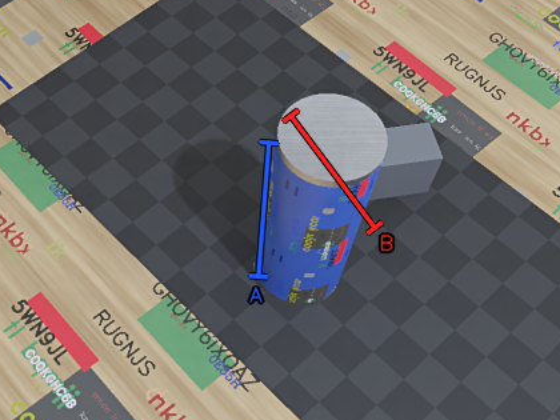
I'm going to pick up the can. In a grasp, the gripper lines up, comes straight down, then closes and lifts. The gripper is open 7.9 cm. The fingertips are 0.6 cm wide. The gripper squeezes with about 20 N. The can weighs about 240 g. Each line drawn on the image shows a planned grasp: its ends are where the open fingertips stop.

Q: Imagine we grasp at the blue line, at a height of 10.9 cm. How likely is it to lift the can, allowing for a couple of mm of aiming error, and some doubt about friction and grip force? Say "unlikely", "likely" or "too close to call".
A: unlikely
